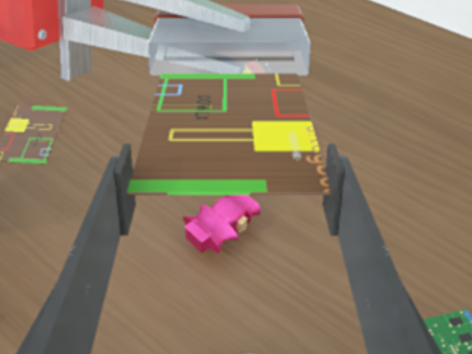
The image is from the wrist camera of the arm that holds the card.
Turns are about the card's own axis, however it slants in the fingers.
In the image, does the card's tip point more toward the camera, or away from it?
away
